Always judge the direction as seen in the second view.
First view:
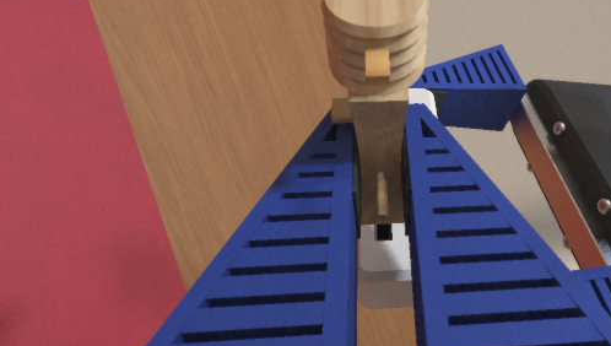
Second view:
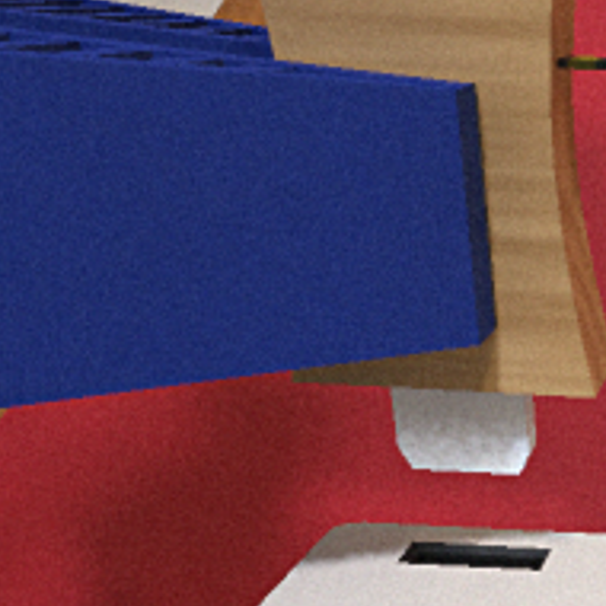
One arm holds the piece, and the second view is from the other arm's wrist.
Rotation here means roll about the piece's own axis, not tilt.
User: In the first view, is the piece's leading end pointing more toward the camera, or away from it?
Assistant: Away
